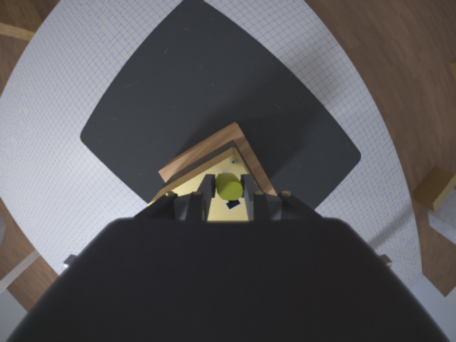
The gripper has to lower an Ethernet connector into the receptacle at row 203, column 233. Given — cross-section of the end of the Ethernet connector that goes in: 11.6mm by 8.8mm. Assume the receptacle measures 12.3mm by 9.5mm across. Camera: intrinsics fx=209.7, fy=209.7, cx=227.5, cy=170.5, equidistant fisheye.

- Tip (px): [224, 177]
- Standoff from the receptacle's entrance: 11.5 mm
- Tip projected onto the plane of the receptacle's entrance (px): [224, 173]
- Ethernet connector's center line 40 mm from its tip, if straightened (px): [223, 194]
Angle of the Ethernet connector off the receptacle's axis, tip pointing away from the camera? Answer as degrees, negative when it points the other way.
4.2
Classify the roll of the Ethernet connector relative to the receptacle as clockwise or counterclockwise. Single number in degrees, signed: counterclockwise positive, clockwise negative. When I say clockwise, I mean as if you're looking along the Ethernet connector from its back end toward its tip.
-30.4
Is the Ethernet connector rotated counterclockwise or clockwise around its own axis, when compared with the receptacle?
Clockwise
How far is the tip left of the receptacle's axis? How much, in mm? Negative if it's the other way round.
7.2
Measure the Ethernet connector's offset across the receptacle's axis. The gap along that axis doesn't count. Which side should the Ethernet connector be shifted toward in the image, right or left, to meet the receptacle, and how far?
Right, 7.2 mm
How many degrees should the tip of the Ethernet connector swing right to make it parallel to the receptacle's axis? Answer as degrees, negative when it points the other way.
6.0
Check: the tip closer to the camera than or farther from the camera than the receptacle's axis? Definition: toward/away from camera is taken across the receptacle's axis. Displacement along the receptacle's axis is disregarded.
Closer
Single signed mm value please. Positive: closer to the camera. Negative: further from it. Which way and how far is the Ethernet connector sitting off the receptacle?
29.5
